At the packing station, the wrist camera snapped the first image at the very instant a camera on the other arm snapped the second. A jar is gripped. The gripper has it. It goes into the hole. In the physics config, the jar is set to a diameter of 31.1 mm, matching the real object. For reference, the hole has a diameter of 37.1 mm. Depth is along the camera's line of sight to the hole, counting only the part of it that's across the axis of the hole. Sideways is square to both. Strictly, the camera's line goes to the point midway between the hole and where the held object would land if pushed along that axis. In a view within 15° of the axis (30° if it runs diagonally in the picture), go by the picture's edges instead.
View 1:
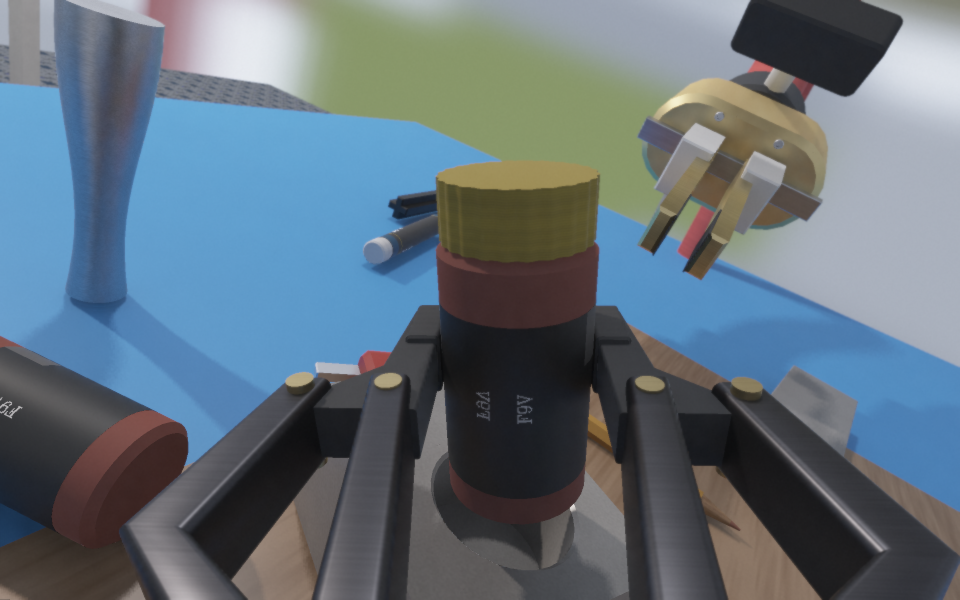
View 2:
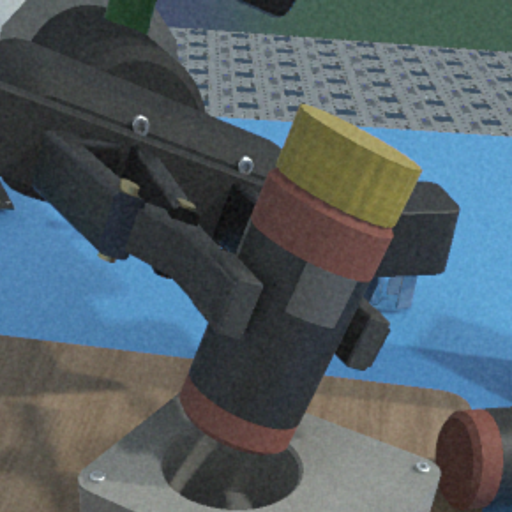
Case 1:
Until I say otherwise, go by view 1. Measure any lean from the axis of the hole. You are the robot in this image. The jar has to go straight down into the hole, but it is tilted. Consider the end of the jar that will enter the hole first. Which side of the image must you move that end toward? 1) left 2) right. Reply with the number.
1
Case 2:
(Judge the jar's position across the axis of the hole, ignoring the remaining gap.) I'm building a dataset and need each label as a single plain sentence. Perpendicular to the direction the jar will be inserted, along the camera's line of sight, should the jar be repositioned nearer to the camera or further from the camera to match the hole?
It should be repositioned further from the camera.
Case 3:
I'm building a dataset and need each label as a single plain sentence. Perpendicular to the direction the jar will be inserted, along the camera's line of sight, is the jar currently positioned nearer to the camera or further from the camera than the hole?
It is positioned nearer to the camera.
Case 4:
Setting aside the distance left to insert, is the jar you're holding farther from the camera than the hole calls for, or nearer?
Nearer
